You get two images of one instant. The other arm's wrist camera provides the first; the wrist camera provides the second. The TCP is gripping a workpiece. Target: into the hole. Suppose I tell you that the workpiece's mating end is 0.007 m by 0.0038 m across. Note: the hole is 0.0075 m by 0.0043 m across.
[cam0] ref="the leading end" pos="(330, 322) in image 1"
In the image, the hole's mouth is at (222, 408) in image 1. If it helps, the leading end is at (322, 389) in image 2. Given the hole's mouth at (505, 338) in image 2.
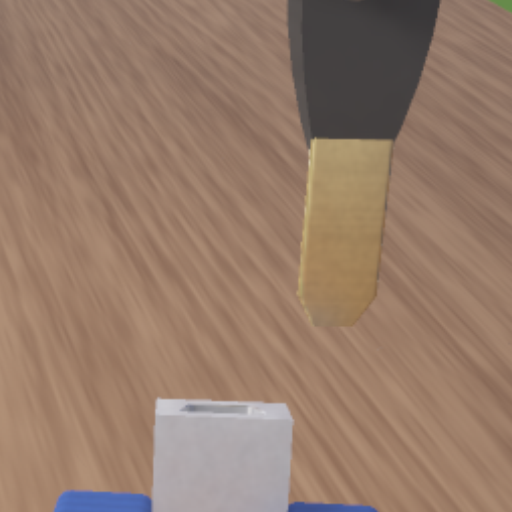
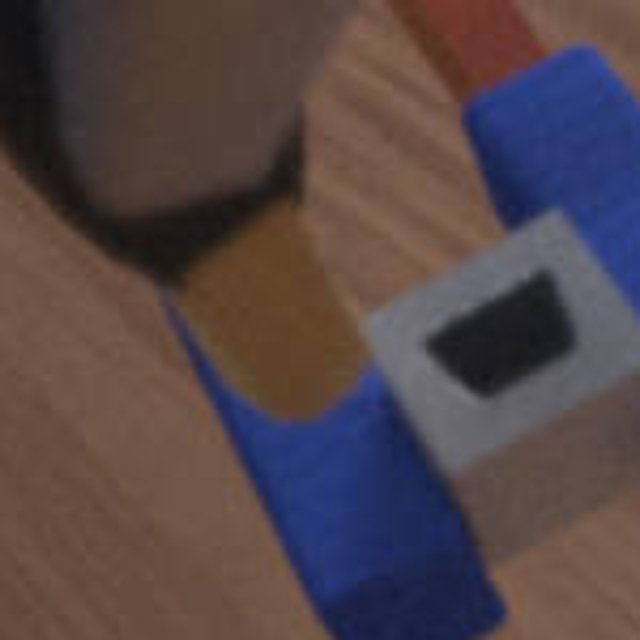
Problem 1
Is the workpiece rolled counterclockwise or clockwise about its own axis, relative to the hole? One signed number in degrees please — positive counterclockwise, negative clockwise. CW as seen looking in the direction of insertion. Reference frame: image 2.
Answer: 9

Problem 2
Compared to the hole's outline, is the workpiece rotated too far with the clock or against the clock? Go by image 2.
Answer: against

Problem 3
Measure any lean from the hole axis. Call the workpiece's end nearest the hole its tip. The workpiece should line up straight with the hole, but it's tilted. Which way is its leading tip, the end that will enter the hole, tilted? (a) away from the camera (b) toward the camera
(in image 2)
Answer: b

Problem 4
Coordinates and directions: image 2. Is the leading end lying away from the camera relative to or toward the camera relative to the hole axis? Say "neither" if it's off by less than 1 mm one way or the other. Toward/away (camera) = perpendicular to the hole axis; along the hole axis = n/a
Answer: Toward

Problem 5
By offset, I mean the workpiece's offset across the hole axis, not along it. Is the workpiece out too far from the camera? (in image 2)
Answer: No

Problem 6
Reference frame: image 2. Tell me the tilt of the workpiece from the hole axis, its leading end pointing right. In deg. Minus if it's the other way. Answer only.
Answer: 3

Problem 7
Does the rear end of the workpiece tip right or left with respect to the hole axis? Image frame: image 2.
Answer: Left
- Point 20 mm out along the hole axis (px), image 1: (233, 177)
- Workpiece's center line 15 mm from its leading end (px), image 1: (347, 150)
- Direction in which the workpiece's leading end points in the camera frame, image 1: [-0.05, 0.88, 0.47]
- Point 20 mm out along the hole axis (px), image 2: (467, 194)
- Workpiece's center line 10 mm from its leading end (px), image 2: (257, 283)
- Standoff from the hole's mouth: 8.0 mm
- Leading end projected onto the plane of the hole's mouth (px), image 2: (347, 433)
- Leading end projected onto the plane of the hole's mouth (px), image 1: (324, 412)

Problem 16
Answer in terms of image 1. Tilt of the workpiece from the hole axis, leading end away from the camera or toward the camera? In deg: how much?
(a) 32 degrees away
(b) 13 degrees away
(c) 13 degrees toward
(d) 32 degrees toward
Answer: b
